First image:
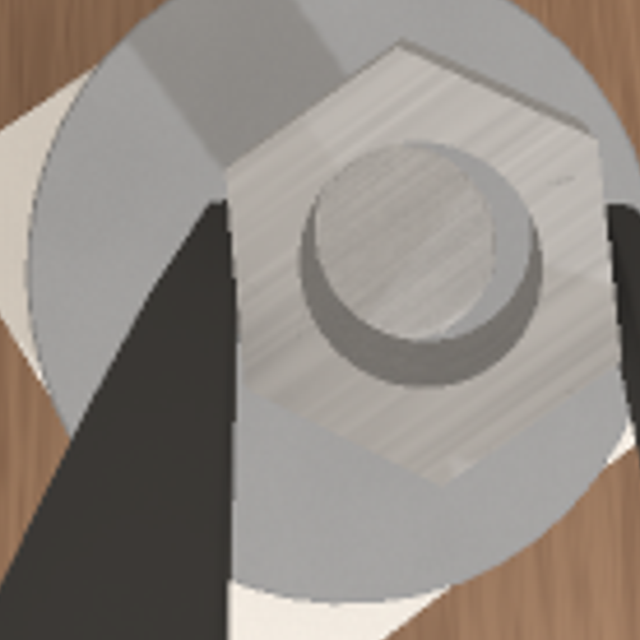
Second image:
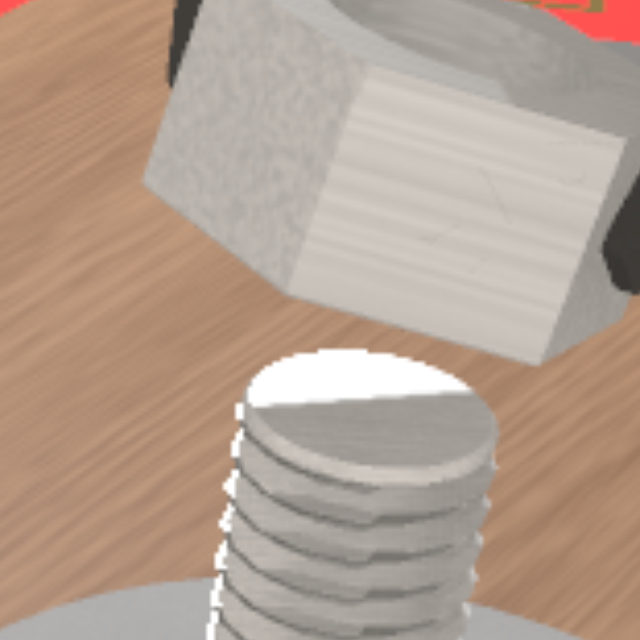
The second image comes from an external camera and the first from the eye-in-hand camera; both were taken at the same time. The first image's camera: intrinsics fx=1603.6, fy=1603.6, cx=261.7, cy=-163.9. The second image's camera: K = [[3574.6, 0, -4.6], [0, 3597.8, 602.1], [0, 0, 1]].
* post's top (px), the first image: (403, 240)
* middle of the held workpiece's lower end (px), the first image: (422, 230)
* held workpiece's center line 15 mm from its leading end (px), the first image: (420, 259)
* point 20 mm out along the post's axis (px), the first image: (420, 229)
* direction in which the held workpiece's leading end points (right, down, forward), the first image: [0.11, 0.08, 0.99]
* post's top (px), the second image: (371, 407)
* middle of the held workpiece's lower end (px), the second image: (382, 255)
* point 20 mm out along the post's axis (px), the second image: (410, 160)
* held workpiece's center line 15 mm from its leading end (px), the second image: (453, 61)
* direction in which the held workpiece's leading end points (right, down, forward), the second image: [-0.29, 0.87, 0.39]
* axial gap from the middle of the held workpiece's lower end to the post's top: 12 mm
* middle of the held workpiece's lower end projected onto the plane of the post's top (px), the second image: (359, 405)
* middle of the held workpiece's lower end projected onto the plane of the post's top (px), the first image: (411, 237)
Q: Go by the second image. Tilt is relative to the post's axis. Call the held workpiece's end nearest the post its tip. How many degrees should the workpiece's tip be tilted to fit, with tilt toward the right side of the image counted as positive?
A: 11°
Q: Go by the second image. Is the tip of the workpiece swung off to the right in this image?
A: No.
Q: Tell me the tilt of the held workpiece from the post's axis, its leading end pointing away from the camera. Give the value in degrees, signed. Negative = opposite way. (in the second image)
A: -9
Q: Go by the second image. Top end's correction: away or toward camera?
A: toward
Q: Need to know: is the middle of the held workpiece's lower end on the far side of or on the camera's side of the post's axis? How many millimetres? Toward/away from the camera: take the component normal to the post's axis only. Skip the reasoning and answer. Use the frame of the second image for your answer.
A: 0 mm
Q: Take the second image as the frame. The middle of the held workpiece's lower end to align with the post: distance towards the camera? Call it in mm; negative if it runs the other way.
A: 0
